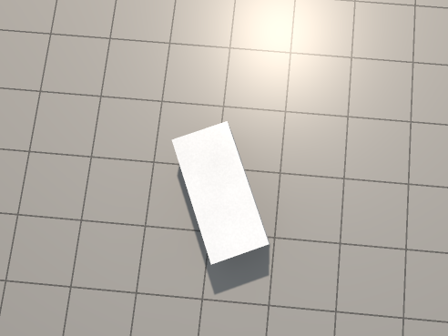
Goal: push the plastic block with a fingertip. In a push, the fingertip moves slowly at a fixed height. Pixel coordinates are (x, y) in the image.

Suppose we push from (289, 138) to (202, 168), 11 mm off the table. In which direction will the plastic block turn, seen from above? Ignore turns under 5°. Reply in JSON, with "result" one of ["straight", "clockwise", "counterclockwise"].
{"result": "counterclockwise"}
